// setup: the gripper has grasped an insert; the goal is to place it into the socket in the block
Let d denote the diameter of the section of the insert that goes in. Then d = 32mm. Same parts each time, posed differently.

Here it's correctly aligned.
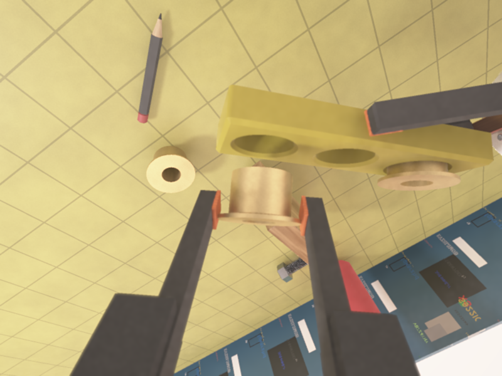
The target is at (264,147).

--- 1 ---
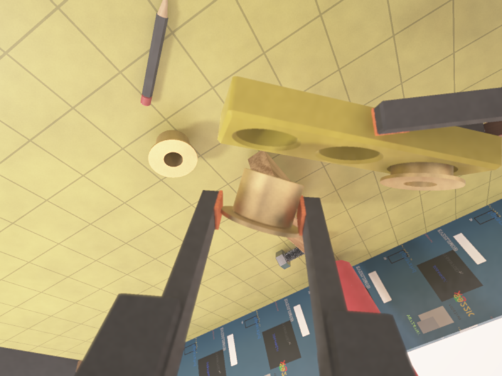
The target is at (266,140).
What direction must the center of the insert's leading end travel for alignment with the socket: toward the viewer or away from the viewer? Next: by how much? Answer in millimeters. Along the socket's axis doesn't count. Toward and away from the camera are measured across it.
away, 1.0 mm
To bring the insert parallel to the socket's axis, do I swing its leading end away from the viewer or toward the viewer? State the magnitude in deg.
away, 11.4°

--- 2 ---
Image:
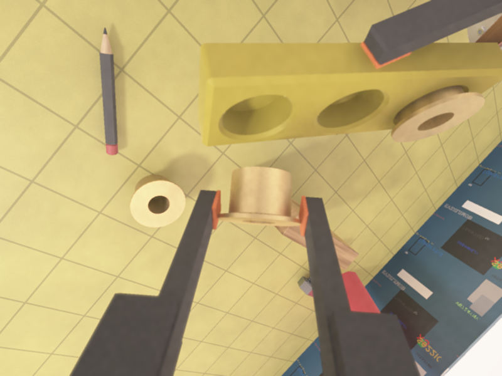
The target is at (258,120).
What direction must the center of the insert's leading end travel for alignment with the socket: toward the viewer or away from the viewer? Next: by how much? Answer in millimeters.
toward, 27.9 mm
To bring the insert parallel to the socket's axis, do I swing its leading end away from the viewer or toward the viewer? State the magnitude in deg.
away, 5.0°

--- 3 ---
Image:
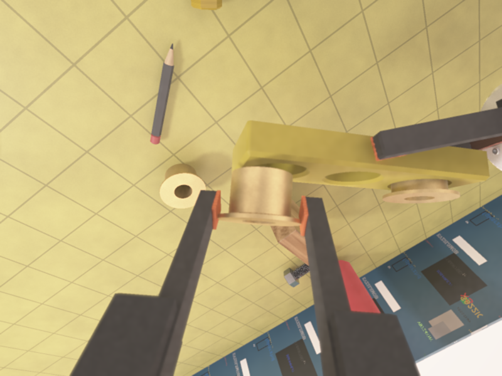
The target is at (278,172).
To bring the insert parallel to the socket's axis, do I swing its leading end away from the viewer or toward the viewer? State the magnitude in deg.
away, 0.1°

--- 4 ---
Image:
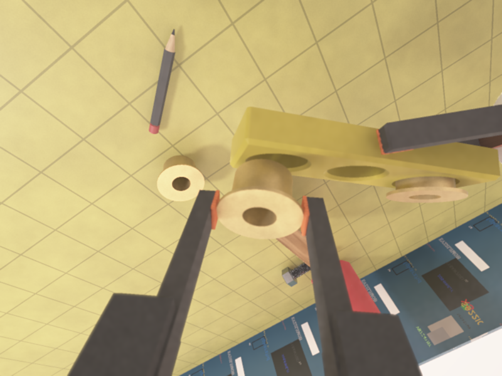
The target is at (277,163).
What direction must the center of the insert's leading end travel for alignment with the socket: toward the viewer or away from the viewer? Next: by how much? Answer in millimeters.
toward, 0.3 mm
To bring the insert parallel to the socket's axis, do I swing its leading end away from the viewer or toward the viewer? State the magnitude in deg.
toward, 28.3°
